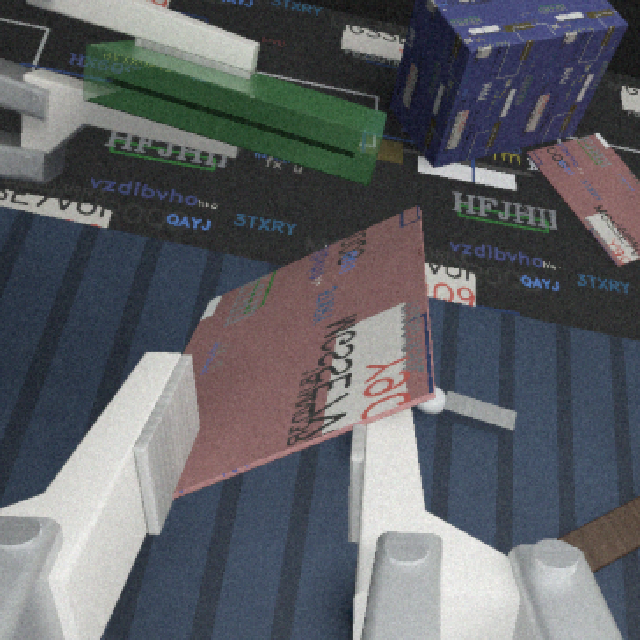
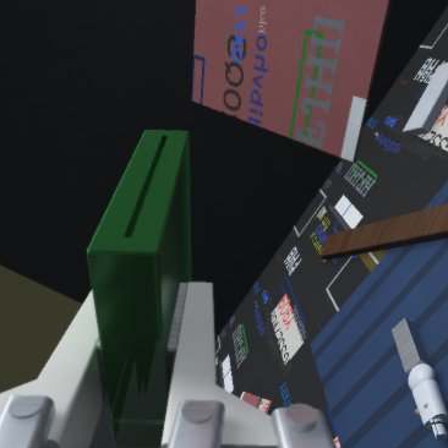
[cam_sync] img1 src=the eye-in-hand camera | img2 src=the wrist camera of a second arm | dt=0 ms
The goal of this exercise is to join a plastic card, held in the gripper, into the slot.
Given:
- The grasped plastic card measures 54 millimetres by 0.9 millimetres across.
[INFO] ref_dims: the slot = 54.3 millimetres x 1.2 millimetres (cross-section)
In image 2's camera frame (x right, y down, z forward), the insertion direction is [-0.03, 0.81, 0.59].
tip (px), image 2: (262, 127)
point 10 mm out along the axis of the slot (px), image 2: (146, 124)
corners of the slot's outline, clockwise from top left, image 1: (111, 77), (350, 151), (348, 156), (111, 84)
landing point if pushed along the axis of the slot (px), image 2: (261, 143)
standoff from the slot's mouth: 4 mm
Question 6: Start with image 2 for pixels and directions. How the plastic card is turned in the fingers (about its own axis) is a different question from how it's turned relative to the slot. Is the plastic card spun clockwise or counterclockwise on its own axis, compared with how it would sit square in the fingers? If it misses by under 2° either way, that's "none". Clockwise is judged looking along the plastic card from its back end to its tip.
counterclockwise
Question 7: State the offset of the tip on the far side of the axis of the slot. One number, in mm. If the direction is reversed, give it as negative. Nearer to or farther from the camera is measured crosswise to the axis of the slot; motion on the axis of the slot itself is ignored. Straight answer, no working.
22
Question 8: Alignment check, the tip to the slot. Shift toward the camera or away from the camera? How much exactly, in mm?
toward, 22 mm
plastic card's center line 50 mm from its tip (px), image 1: (285, 351)
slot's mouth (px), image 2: (150, 176)
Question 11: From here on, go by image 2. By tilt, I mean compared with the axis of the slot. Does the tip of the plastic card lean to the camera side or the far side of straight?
It leans to the camera side, by 2°.
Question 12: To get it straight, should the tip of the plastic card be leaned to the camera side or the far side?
Lean it 2° to the far side.
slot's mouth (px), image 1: (232, 118)
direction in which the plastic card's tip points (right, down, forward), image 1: [0.02, -0.57, 0.82]
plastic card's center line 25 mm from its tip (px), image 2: (278, 1)
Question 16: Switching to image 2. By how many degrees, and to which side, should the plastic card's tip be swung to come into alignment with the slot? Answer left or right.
4 degrees, right
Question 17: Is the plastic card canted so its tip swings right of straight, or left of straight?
Left
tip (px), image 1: (311, 255)
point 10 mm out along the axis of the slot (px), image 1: (223, 123)
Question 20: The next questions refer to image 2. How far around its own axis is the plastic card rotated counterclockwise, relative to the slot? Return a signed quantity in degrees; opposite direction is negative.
41
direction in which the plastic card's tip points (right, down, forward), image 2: [-0.10, 0.82, 0.56]
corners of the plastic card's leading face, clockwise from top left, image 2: (194, 102), (197, 102), (350, 160), (347, 160)
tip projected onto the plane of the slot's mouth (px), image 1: (313, 251)
